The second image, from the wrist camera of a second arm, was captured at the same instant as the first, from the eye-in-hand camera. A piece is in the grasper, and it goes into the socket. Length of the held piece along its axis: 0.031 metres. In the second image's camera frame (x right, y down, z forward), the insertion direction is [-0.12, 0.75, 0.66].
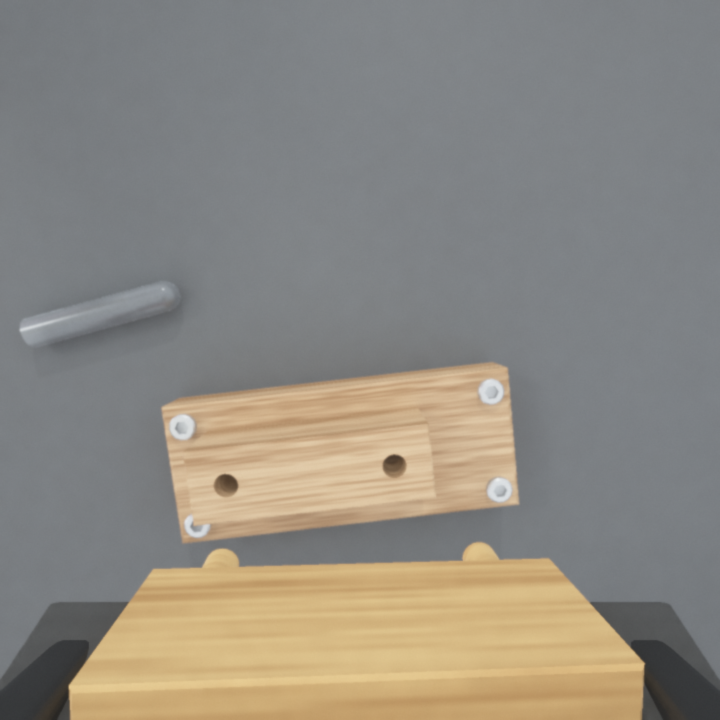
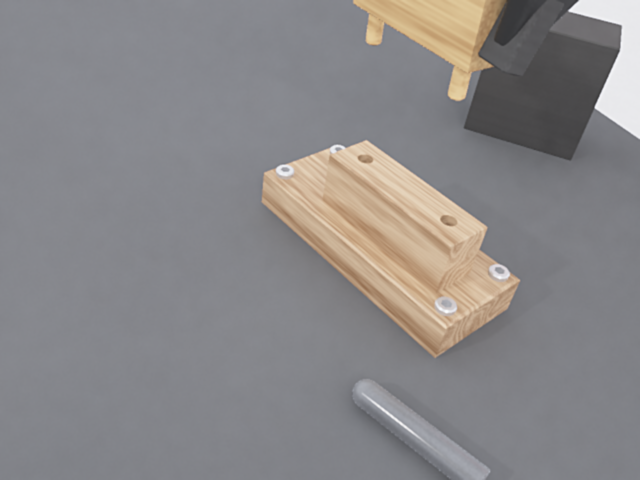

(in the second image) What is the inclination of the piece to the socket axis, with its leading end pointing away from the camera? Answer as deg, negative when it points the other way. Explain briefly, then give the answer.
Leading end at (412, 68)
10 mm back along its center line: (418, 36)
If it were straight, that would be at (419, 36)
The difference has a component of 0.1 px away from the camera
At about 1.43 px/mm, that's 0.1 / 1.43 = 0.1 mm
Its rear end leans asin(0.1 / 10) = 1° that way, so its leading end points towards the camera
Answer: -1

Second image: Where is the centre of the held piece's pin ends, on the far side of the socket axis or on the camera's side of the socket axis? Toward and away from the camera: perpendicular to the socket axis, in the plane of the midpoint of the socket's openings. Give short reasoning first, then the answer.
The second image: leading end at (412, 68), socket at (405, 188)
The first image: leading end at (352, 559), socket at (310, 475)
Let g be the gap along the axis, d the offset away from the second image's camera, and s the offset to the right in the second image
s ≈ -6.7 mm
In the second image it looks 34.5 mm out along the axis: 0.82 g + 0.57 d + 0.01 s = 34.5
In the first image it looks 9.0 mm across the axis (right is positive): 0.84 d - 0.54 s = 9.0
Solving: g = 37.7 mm, d = 6.4 mm
Answer: far side

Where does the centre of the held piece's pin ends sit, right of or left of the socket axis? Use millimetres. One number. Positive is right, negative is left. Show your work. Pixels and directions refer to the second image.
Leading end at (412, 68), socket at (405, 188)
Gap along the axis ≈ 37.8 mm
Pushed straight in, it lands at (387, 172)
Its miss has a component of 20.6 px left
Scale that way ≈ 3.06 px/mm
Offset = 20.6 / 3.06 = 6.7 mm
Answer: -6.7

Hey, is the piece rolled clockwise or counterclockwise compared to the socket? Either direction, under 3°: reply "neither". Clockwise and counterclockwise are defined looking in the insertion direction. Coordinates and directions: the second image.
clockwise

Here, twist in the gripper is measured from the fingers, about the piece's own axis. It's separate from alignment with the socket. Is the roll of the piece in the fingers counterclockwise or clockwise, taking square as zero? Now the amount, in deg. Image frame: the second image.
0°
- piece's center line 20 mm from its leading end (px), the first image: (359, 645)
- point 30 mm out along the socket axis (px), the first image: (295, 536)
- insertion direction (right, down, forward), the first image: [-0.02, -0.10, 0.99]
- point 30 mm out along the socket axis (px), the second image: (426, 107)
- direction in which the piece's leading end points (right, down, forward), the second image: [-0.08, 0.76, 0.65]
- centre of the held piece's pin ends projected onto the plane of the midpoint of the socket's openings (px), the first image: (351, 475)

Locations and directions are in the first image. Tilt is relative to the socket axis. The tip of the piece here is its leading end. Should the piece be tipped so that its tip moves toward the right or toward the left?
Its tip should move toward the right.

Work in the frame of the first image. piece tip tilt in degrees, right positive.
-2
